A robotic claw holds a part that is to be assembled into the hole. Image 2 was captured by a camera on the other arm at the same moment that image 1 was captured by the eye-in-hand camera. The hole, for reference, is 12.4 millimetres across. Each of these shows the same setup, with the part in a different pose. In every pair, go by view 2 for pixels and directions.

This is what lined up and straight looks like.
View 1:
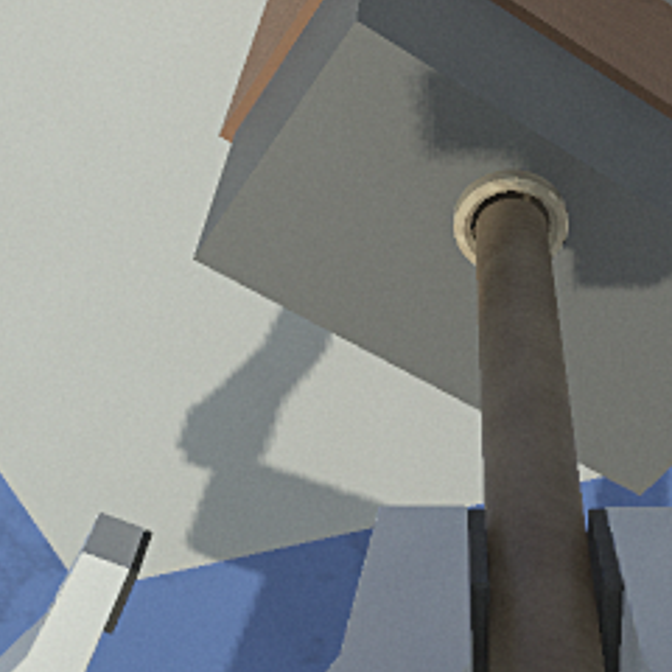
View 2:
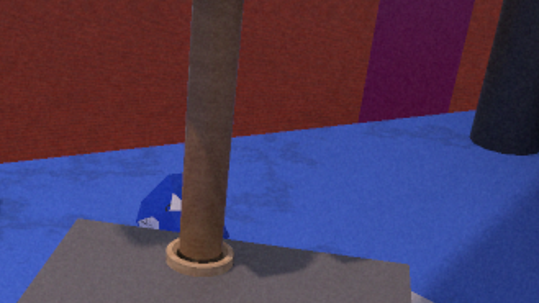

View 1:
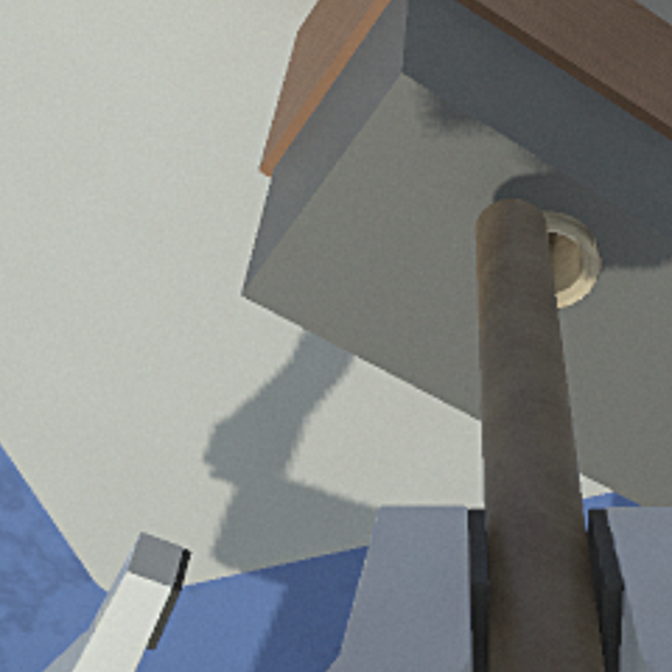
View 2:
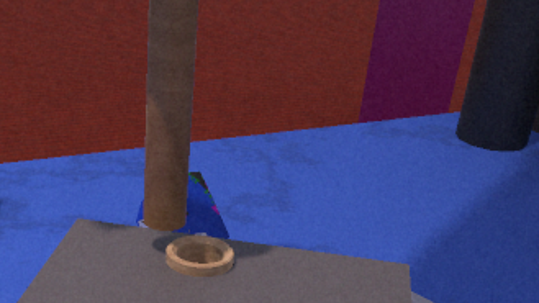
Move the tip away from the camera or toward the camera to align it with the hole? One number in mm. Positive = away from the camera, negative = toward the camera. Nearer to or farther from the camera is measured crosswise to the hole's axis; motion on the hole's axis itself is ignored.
-6.6
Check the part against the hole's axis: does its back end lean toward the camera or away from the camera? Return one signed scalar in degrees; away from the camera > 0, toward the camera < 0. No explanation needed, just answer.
0
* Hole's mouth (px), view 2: (200, 250)

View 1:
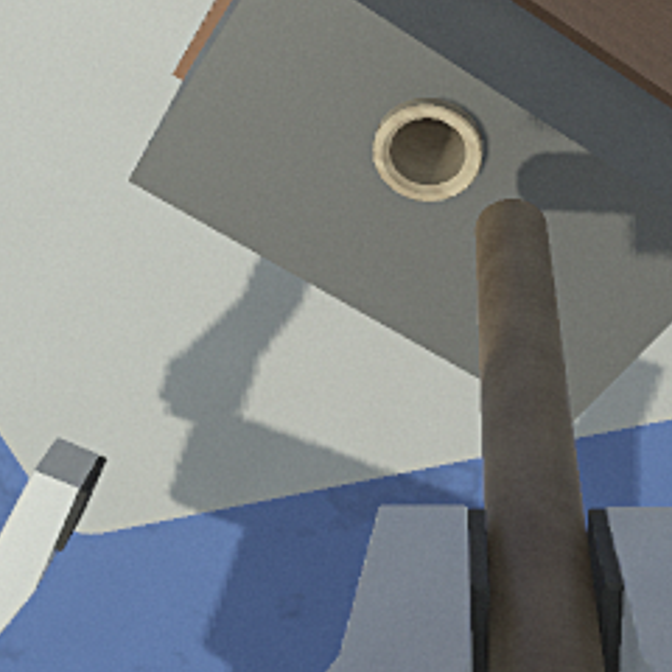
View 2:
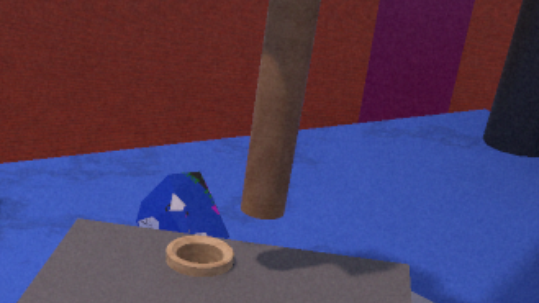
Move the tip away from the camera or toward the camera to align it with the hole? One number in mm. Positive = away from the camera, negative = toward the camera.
-1.1
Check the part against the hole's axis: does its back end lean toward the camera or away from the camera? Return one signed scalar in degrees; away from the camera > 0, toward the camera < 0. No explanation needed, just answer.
1
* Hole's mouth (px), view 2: (200, 250)

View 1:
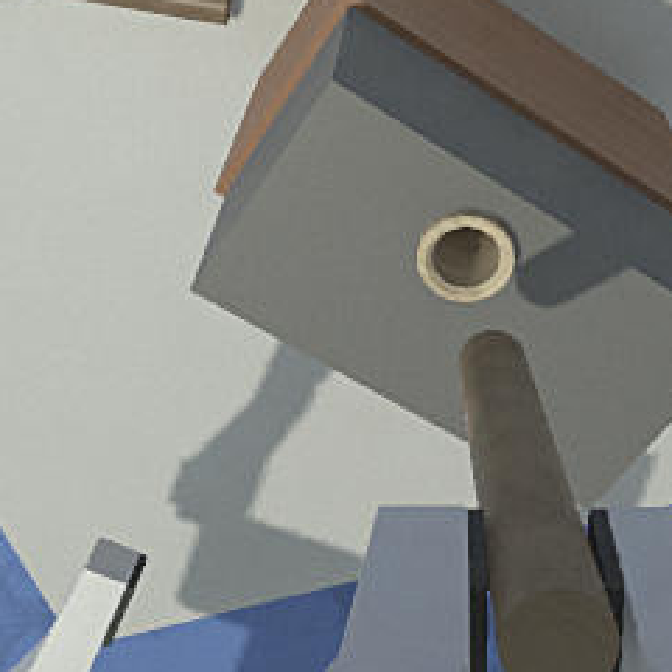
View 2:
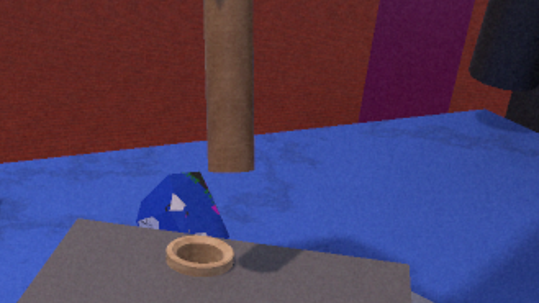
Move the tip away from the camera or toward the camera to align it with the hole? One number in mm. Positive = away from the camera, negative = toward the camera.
3.6
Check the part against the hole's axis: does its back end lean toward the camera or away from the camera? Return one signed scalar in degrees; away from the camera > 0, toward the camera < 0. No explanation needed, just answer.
16
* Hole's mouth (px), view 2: (200, 250)

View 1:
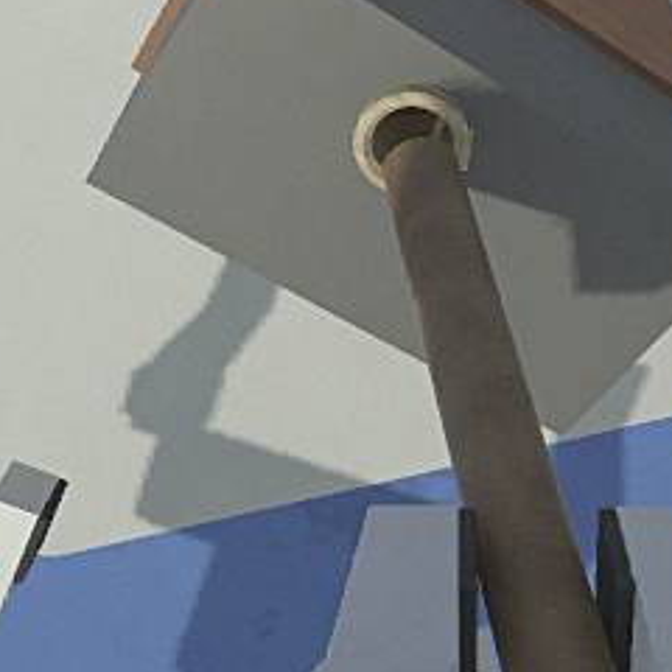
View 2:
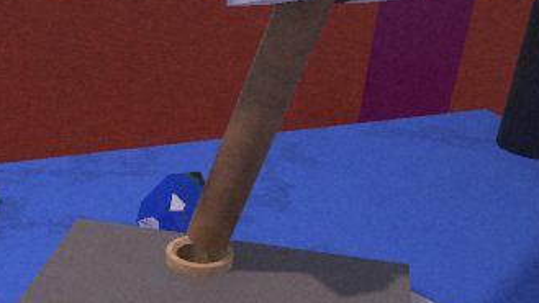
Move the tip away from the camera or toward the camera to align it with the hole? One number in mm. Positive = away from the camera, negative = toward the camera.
0.5
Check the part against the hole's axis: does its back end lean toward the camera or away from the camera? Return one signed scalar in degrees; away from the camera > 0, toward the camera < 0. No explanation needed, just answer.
-6
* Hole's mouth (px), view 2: (200, 250)
